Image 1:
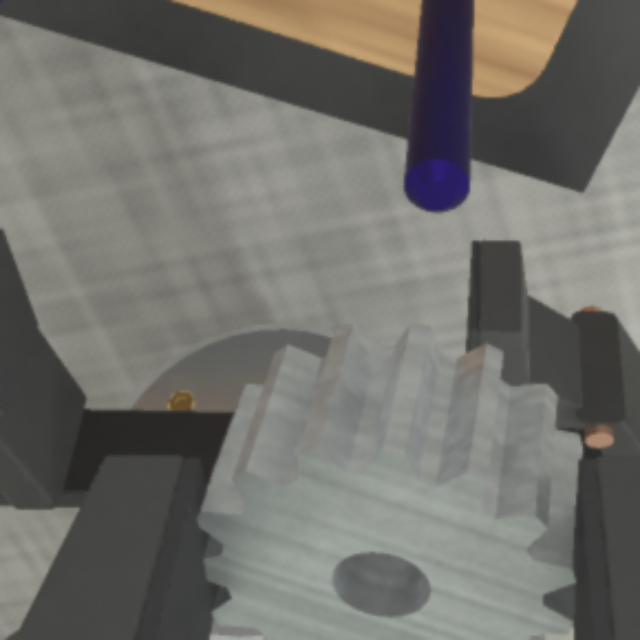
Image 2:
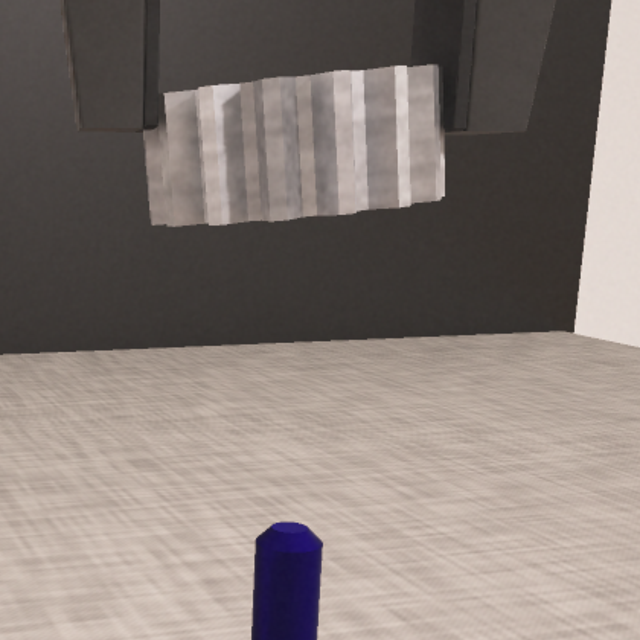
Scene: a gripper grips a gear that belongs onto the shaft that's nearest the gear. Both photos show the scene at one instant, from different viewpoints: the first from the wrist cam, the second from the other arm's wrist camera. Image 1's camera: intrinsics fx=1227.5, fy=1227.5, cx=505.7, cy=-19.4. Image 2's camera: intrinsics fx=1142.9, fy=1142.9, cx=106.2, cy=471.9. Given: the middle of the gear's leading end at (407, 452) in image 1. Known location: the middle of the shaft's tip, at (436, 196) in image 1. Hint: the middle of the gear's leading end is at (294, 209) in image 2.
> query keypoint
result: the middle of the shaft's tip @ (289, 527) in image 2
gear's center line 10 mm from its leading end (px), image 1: (387, 553)
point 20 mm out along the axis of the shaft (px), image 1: (428, 323)
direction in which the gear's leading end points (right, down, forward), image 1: [0.09, -0.48, 0.87]
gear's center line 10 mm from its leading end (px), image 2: (289, 112)
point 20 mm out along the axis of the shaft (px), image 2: (298, 355)
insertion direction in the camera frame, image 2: [-0.01, 0.97, 0.26]
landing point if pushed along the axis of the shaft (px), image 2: (279, 527)
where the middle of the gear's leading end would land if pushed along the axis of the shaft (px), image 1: (426, 195)

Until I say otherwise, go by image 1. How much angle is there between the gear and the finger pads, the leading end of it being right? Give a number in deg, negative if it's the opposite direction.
6

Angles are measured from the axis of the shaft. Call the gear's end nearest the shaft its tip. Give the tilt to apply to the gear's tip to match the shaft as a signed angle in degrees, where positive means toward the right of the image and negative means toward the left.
-6°

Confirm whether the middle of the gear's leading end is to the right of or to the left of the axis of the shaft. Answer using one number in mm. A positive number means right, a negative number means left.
-1.2
